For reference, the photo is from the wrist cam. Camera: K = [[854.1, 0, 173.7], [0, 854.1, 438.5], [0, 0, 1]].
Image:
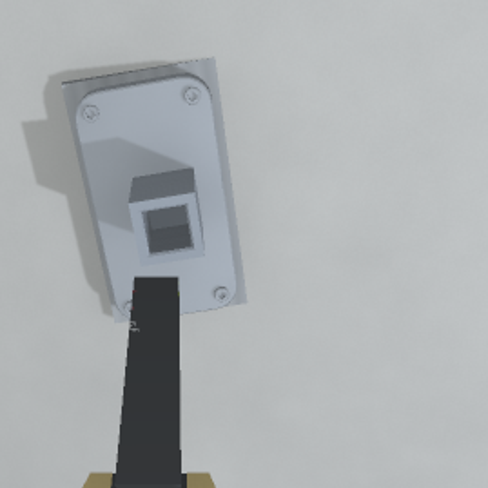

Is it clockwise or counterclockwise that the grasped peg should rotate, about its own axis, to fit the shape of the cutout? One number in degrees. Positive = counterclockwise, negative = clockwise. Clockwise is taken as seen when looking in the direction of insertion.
10
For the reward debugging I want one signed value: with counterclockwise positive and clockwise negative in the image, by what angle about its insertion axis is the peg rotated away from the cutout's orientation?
-10°
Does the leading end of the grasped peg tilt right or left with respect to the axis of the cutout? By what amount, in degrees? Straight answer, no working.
1° left
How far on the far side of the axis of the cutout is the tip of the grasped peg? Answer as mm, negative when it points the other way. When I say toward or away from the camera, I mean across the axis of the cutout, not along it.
8.0
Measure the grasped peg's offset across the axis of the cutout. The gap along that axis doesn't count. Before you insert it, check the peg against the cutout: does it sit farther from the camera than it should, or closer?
Farther
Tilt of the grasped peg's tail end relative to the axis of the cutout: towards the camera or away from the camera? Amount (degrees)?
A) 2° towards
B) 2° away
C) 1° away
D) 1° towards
B
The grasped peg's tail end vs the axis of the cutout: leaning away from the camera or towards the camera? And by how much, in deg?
2° away
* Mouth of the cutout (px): (167, 230)
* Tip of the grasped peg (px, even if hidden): (156, 296)
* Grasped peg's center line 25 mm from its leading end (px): (155, 341)
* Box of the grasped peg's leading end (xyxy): [137, 278, 176, 313]
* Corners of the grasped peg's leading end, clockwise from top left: (137, 278), (176, 278), (176, 313), (137, 313)
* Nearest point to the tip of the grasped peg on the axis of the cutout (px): (165, 267)
